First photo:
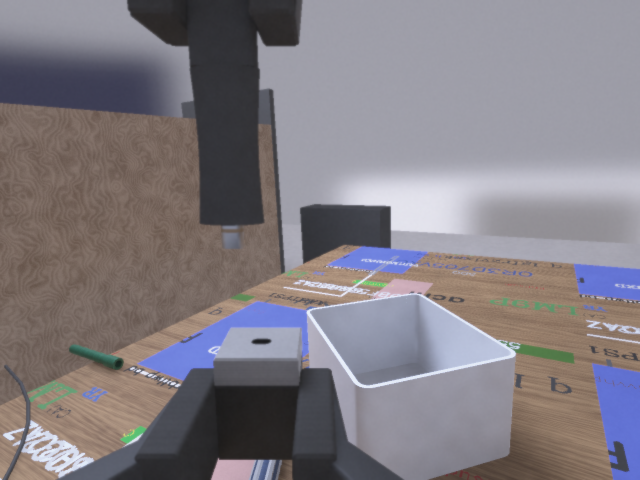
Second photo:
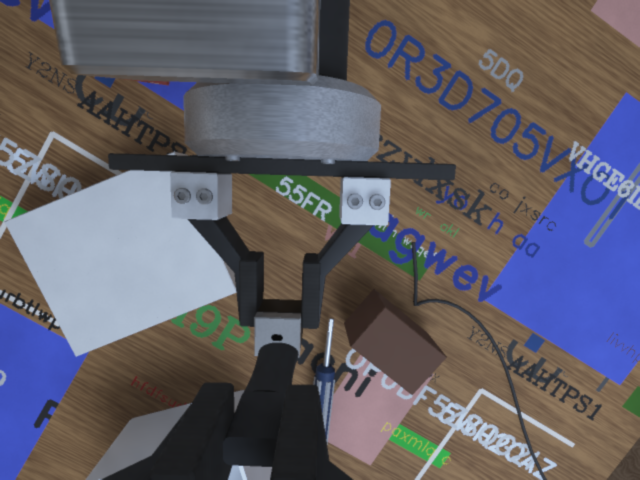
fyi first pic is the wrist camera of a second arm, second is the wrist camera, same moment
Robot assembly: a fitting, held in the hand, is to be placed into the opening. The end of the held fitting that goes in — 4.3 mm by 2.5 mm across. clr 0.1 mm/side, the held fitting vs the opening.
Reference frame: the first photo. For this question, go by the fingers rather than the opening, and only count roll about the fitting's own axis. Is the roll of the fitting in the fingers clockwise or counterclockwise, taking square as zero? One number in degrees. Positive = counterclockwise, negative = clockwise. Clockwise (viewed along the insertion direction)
-1

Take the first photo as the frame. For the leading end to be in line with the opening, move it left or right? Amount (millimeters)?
5 mm right

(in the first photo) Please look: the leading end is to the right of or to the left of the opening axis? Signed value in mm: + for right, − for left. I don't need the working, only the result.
-5

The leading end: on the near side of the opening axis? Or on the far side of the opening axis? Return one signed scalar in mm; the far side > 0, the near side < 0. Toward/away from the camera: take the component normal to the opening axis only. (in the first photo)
-6

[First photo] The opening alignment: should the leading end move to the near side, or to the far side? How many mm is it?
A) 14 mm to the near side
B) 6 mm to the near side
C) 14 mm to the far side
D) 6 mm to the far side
D
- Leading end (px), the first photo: [233, 247]
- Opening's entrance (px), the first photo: [261, 341]
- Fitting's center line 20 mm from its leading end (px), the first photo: [228, 140]
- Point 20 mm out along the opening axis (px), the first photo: [258, 253]
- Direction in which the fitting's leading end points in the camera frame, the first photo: [0.00, 0.98, 0.20]
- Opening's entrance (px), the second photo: [276, 337]
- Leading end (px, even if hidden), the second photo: [280, 346]
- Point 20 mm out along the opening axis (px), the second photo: [269, 361]
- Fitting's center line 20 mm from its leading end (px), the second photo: [271, 378]
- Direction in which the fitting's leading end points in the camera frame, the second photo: [0.01, -0.15, 0.99]
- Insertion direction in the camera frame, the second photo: [0.01, -0.15, 0.99]
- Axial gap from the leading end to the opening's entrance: 23 mm
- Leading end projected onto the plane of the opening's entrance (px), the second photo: [287, 321]
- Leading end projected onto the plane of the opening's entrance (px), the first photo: [238, 356]
